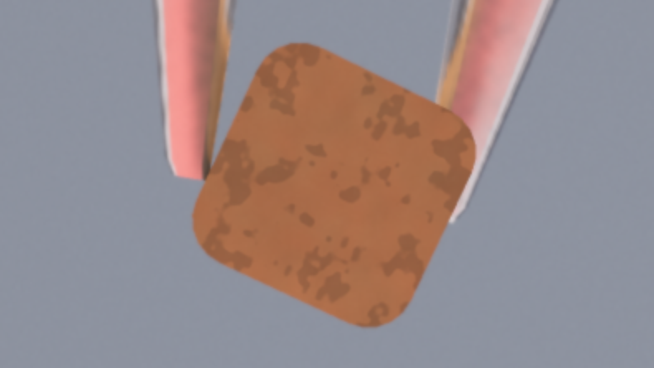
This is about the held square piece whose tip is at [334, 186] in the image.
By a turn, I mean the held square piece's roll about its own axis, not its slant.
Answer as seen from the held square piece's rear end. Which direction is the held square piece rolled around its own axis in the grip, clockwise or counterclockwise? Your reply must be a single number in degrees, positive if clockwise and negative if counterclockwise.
-16
